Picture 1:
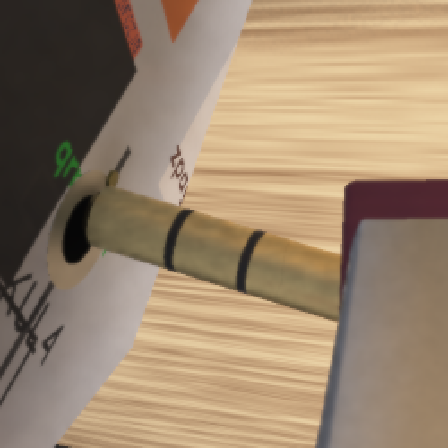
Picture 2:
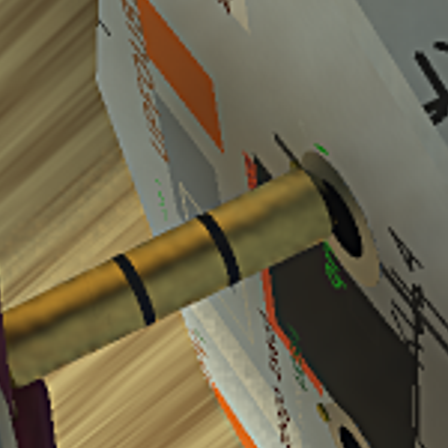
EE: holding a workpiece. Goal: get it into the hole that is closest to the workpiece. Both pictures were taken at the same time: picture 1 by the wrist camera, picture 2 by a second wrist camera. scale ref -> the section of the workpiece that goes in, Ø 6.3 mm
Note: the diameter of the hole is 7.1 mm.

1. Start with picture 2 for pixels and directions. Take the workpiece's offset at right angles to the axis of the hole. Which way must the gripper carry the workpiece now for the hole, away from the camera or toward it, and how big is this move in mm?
Toward the camera, 1.0 mm.
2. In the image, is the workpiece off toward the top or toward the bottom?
Top
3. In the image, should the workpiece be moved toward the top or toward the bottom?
Bottom
